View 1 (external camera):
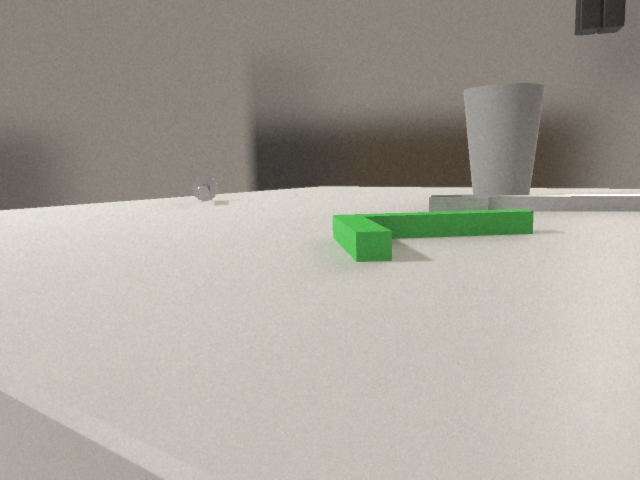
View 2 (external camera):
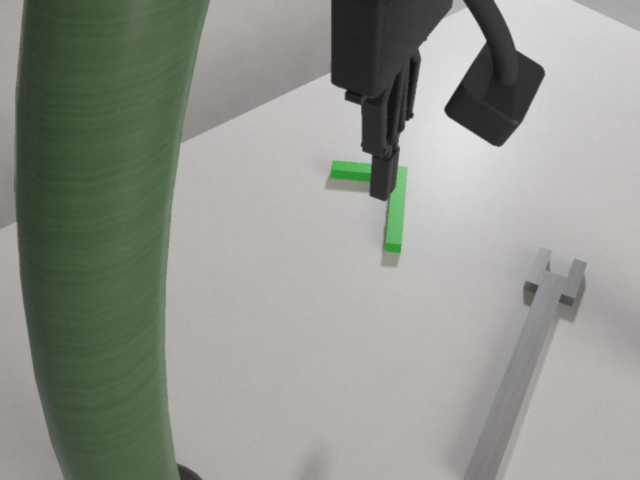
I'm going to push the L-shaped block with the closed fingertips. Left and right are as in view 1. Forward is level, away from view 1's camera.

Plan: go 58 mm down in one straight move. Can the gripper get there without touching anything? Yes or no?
Yes
